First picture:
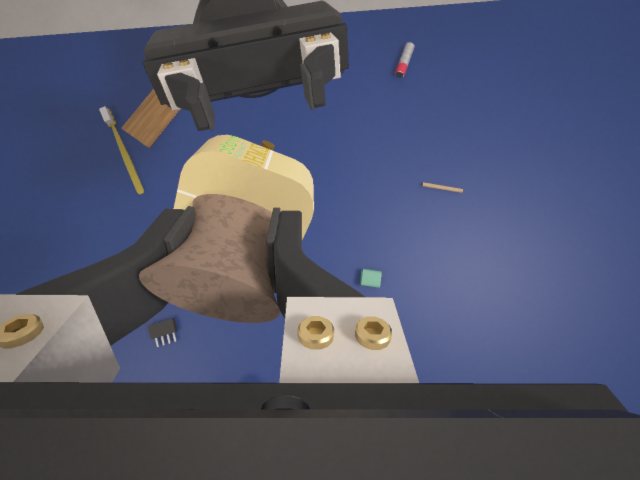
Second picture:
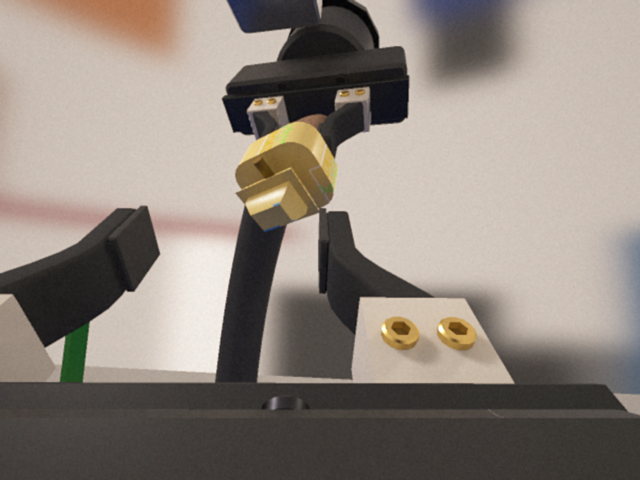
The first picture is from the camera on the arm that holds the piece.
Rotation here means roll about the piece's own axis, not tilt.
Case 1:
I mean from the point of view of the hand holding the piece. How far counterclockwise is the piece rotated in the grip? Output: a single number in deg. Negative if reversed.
-20.9
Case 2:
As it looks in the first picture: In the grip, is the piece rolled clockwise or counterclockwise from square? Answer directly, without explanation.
Clockwise
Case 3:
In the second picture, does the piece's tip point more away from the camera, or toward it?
Toward
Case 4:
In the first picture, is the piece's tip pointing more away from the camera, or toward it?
Away
